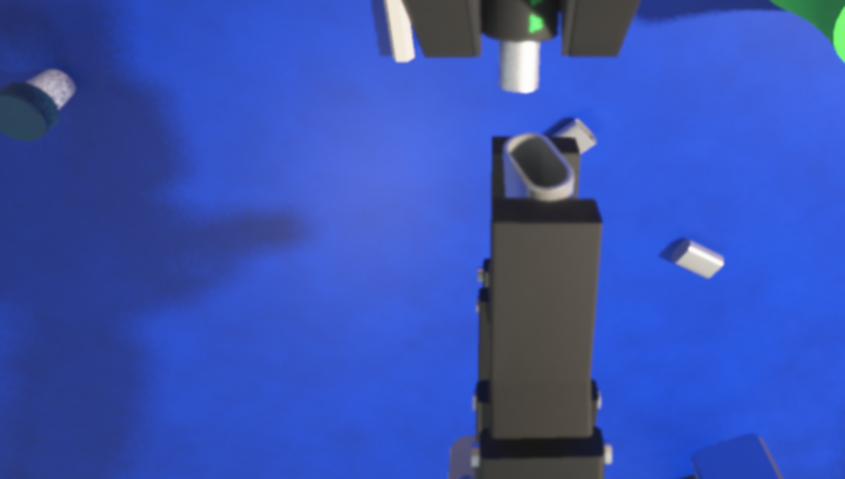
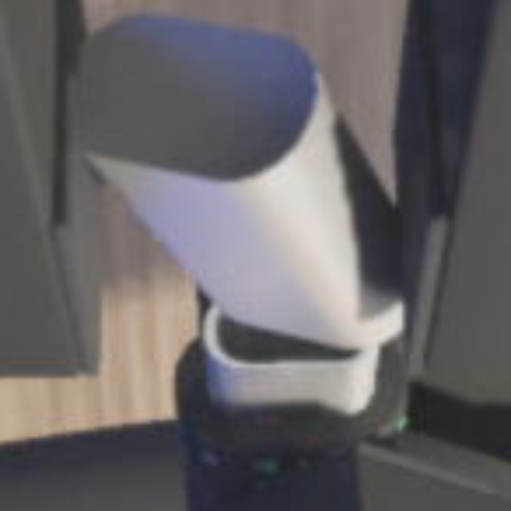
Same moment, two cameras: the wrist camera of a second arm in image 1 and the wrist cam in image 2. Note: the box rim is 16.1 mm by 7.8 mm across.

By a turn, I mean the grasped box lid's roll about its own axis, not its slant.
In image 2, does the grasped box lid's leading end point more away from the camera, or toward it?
Away

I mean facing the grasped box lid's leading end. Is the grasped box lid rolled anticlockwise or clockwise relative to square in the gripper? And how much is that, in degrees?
Anticlockwise, 24°
